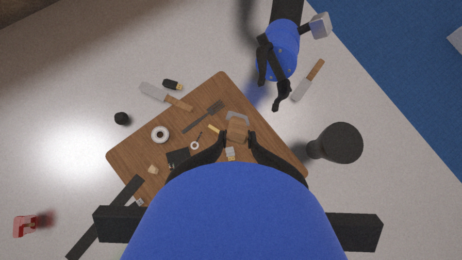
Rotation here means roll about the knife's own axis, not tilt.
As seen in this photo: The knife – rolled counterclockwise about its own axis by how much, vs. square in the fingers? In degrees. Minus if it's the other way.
-15

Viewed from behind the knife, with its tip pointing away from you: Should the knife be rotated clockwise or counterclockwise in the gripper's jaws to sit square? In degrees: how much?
15° counterclockwise

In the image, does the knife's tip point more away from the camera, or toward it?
away

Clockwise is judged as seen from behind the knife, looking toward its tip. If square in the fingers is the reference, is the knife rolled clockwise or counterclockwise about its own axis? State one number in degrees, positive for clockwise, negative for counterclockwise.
15
